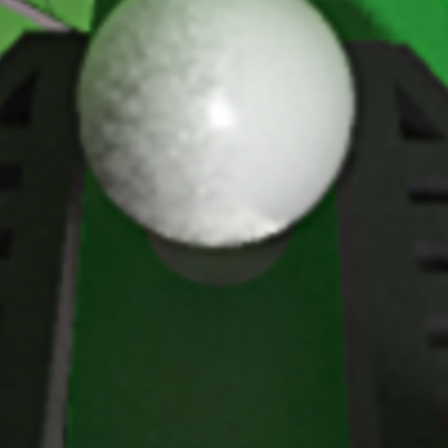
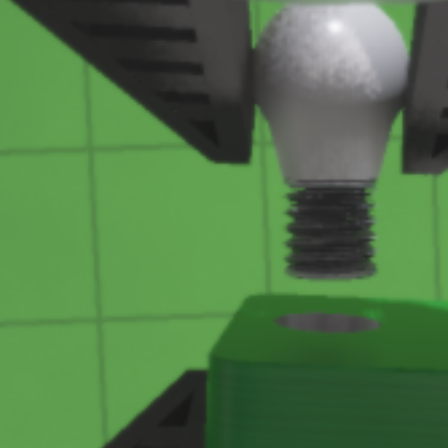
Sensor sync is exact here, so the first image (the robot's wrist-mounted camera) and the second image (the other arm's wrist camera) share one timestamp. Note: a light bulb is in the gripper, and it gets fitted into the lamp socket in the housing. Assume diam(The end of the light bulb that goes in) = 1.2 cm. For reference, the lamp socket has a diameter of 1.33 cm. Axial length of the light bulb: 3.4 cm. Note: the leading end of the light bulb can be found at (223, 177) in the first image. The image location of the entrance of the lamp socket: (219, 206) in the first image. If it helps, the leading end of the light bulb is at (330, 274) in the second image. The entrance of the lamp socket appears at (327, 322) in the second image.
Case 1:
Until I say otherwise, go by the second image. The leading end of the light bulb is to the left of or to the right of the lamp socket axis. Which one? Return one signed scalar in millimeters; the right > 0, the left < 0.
+0.2
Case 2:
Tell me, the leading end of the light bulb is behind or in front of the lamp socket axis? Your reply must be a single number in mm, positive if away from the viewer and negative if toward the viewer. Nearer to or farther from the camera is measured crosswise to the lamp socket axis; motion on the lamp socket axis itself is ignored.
+1.3
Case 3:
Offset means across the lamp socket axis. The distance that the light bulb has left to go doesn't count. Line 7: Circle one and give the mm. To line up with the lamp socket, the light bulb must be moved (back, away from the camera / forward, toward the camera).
Forward, toward the camera, 1.3 mm
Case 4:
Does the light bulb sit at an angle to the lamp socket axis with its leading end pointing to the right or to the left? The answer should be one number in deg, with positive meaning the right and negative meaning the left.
+2.5
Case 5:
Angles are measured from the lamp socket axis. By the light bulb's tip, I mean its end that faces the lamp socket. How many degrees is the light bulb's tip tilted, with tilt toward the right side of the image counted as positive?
2.5°
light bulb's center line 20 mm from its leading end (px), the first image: (217, 119)
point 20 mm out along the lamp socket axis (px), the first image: (225, 153)
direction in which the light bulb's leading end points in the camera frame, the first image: [0.02, 0.40, 0.92]
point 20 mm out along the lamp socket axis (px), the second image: (334, 160)
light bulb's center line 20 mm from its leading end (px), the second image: (330, 111)
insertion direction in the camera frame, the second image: [-0.05, 0.99, 0.11]
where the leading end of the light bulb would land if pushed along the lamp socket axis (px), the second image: (328, 320)
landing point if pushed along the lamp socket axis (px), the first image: (221, 192)
